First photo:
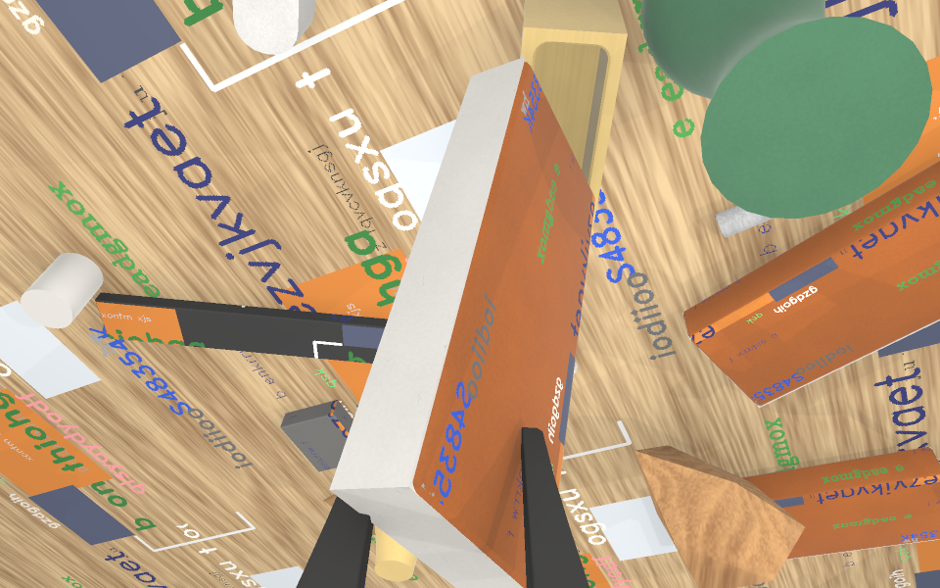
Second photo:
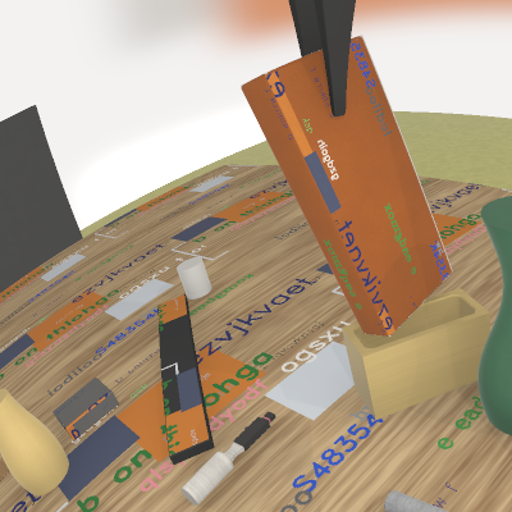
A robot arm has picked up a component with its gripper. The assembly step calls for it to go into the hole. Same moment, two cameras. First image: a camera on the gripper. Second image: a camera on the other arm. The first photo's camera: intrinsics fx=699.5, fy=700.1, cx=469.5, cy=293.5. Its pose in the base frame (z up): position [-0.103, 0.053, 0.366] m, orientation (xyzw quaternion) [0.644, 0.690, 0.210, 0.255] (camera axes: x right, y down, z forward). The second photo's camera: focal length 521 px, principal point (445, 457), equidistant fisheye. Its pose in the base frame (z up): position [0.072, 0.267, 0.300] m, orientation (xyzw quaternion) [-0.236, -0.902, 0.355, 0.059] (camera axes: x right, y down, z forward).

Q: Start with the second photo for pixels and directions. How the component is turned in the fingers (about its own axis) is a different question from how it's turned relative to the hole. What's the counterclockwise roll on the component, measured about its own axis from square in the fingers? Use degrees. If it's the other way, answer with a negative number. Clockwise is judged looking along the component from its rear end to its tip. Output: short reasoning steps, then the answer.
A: Across its tip, its midline runs from (376, 335) to (439, 271)
Square in the fingers, that would run from (360, 328) to (457, 276)
So it's rolled about 31° counterclockwise
So: +31

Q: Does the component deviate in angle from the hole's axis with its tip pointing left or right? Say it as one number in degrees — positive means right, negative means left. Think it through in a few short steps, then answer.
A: Tip at (409, 301)
50 mm back along its center line: (370, 211)
If it were straight, that would be at (398, 205)
The difference has a component of 28.1 px left
At about 2.31 px/mm, that's 28.1 / 2.31 = 12.2 mm
Its rear end leans asin(12.2 / 50) = 14° that way, so its tip points right
So: +14

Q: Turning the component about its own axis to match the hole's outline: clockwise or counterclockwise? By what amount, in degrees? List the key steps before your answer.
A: Across its tip, its midline runs from (376, 335) to (439, 271)
Matched to the hole, that would run from (361, 329) to (456, 275)
So it's rolled about 29° counterclockwise
So: 29° clockwise

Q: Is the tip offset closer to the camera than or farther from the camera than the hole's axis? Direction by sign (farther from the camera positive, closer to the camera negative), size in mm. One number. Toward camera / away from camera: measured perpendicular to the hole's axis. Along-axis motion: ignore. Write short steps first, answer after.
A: The second photo: tip at (409, 301), hole at (415, 319)
The first photo: tip at (537, 143), hole at (561, 139)
Let g be the gap along the axis, d the offset away from the second photo's camera, and s the offset to the right in the second photo
s ≈ -1.8 mm
In the second photo it looks 9.0 mm out along the axis: 0.85 g + 0.53 d = 9.0
In the first photo it looks -7.2 mm across the axis (right is positive): -0.86 d + 0.52 s = -7.2
Solving: g = 6.0 mm, d = 7.3 mm
So: +7.3

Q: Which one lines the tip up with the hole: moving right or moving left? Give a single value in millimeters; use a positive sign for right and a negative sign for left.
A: +1.8

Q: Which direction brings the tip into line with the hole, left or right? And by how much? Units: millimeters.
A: 1.8 mm right
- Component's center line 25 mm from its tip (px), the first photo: (524, 199)
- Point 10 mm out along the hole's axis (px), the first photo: (561, 154)
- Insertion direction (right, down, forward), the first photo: [0.08, -0.62, 0.78]
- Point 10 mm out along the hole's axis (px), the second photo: (413, 301)
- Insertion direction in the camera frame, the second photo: [0.06, 0.67, 0.74]
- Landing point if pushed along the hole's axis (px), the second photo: (410, 311)
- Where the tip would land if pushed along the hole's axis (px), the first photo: (537, 134)
